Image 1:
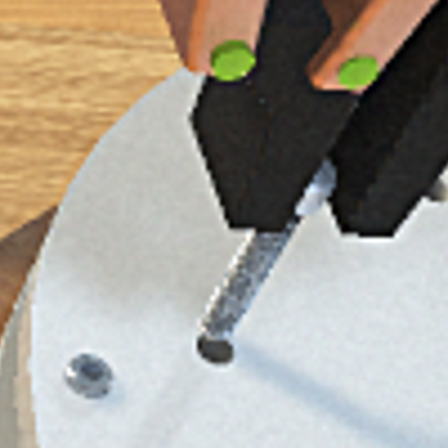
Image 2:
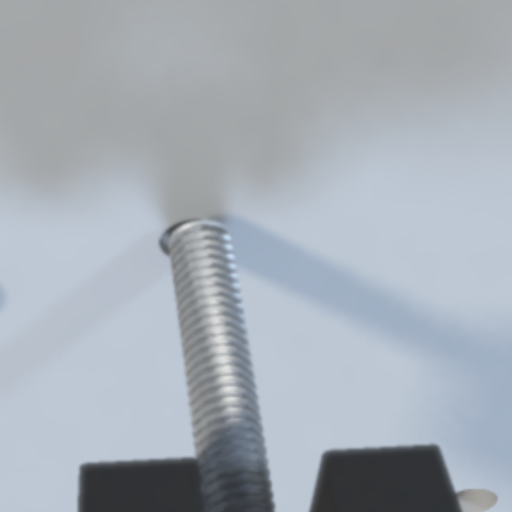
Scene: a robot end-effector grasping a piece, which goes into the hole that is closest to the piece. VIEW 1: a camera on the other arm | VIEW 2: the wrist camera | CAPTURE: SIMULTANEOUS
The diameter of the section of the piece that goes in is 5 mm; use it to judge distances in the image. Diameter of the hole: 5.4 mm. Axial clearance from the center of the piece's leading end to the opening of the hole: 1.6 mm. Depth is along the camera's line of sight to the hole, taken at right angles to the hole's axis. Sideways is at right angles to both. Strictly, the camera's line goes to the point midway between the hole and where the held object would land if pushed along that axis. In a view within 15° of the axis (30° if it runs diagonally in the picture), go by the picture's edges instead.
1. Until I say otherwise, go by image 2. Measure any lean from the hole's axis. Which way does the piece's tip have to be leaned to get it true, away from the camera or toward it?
Toward
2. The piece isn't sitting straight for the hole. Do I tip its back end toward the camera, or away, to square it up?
Away
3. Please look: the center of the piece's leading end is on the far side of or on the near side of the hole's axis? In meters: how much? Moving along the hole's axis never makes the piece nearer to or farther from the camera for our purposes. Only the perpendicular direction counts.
Near side, 0.0023 m
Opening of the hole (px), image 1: (215, 349)
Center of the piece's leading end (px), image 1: (216, 327)
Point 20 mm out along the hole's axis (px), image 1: (271, 253)
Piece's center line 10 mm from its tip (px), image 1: (244, 278)
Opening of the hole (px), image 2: (193, 240)
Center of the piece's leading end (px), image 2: (200, 239)
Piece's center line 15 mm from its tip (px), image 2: (223, 403)
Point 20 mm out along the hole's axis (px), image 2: (216, 465)
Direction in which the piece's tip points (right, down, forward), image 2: [-0.07, -0.80, 0.59]
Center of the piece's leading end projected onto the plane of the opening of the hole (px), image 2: (198, 221)
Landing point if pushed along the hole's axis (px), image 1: (211, 335)
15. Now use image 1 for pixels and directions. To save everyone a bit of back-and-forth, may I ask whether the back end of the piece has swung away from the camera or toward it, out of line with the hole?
Away
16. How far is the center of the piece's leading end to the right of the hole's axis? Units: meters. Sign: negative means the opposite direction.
-0.0013
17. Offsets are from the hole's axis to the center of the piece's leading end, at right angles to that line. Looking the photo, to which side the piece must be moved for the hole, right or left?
Right
